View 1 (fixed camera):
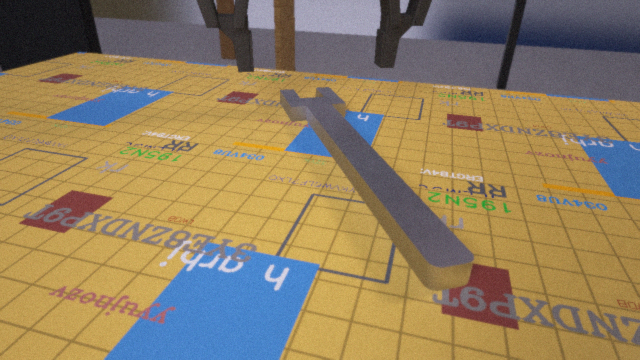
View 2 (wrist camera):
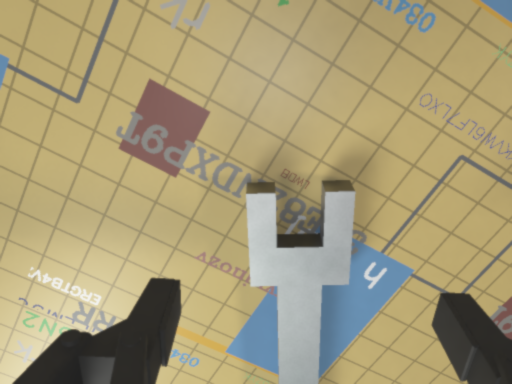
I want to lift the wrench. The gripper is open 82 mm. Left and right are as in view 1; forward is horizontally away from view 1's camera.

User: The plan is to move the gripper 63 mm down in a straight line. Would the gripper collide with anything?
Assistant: Yes
